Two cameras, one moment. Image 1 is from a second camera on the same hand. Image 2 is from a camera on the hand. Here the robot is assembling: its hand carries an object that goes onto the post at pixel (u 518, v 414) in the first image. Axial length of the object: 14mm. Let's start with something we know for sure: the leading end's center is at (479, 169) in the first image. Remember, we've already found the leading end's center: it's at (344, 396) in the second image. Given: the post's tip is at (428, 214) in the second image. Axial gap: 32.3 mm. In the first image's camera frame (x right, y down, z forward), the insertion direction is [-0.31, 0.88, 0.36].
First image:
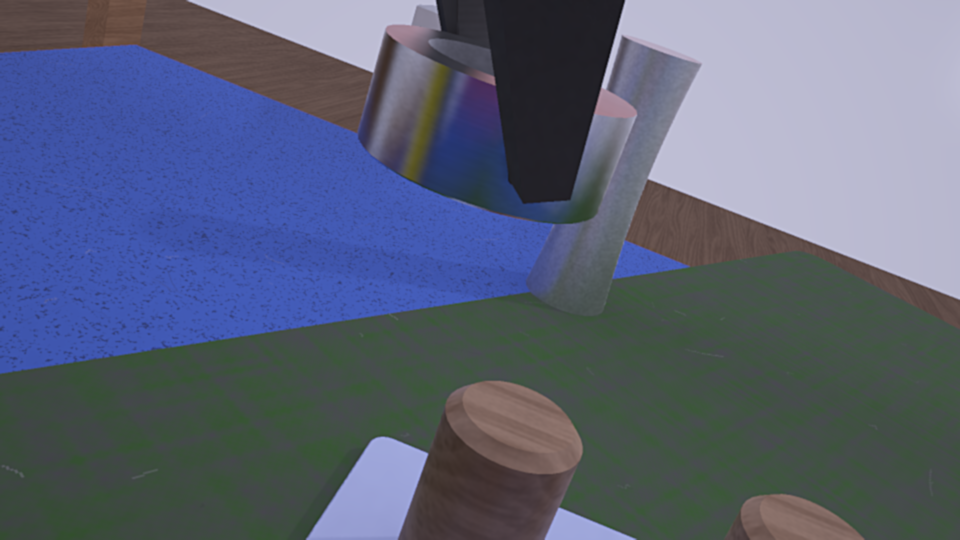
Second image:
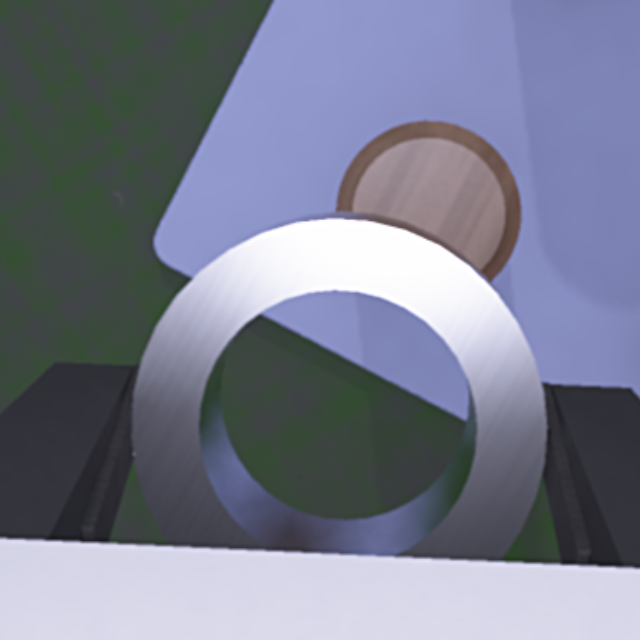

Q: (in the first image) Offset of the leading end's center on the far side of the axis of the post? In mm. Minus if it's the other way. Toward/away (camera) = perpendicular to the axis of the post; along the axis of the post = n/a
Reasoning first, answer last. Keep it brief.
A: Leading end at (479, 169), post at (518, 414)
Gap along the axis ≈ 32.3 mm
Pushed straight on, it lands at (412, 369)
Its miss has a component of 5.5 px to the far side
Scale that way ≈ 3.44 px/mm
Offset = 5.5 / 3.44 = 1.6 mm
Final answer: 1.6
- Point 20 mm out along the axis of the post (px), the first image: (565, 296)
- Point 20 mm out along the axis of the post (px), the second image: (432, 225)
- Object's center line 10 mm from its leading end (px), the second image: (339, 418)
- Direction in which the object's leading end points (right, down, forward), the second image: [0.05, -0.02, 1.00]
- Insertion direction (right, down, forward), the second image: [0.05, -0.02, 1.00]
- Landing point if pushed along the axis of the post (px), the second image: (355, 344)

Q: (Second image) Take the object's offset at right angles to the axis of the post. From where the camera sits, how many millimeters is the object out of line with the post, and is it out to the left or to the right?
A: 8.3 mm, to the left

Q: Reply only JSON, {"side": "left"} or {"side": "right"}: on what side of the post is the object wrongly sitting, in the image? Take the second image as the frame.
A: {"side": "left"}
